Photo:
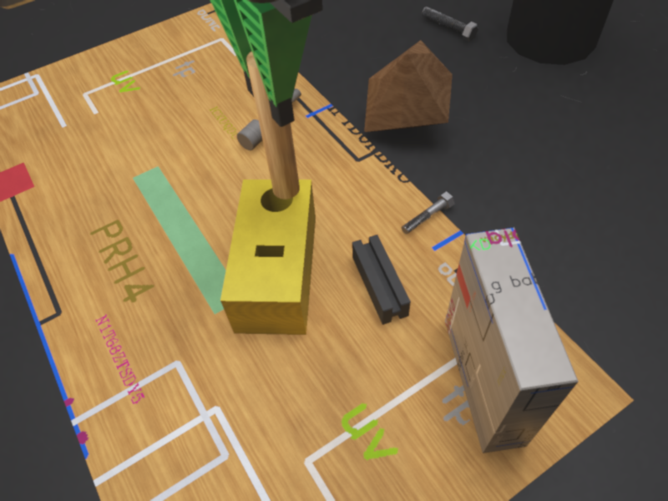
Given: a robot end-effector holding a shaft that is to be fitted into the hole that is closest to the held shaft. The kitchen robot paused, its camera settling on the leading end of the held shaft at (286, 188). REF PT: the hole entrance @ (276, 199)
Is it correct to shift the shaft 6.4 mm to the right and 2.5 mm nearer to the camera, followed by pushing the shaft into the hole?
No. That move goes the wrong way. Move the shaft 6.4 mm to the left and 2.5 mm nearer to the camera. Then slide it straight in.

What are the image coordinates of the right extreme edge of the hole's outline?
(292, 196)

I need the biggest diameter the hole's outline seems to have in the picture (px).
33

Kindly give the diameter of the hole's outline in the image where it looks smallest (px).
24

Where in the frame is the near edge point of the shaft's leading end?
(288, 198)

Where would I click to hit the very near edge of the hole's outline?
(278, 211)

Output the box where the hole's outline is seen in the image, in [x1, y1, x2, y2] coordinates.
[260, 187, 293, 212]

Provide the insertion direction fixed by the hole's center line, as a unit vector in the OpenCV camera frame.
[0.05, 0.58, 0.81]

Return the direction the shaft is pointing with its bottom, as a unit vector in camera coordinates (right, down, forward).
[0.05, 0.58, 0.81]

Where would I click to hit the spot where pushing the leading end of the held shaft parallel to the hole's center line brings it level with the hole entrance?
(287, 194)
